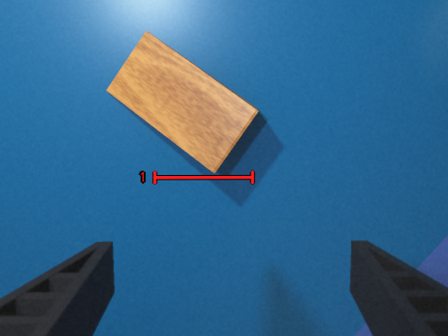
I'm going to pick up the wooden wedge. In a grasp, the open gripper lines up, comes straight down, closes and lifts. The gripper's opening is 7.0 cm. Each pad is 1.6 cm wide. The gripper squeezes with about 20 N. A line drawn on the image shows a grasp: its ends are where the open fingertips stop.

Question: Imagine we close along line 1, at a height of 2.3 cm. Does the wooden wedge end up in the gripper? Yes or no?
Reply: No
